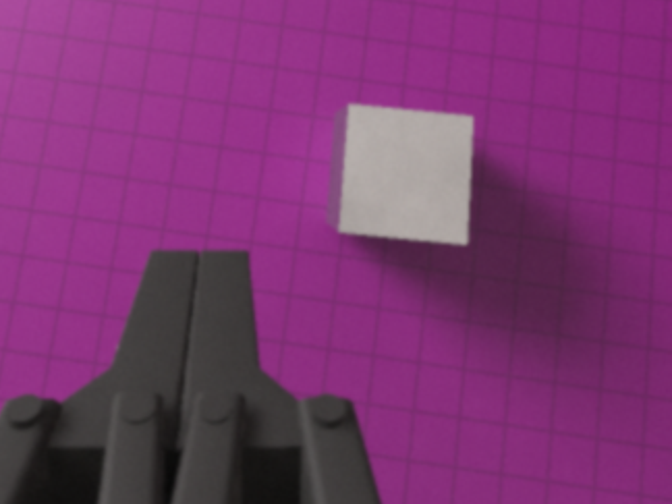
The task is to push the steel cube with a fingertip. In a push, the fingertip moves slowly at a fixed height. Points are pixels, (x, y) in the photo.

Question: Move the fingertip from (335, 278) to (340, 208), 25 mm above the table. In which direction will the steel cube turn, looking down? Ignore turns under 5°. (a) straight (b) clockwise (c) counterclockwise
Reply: b
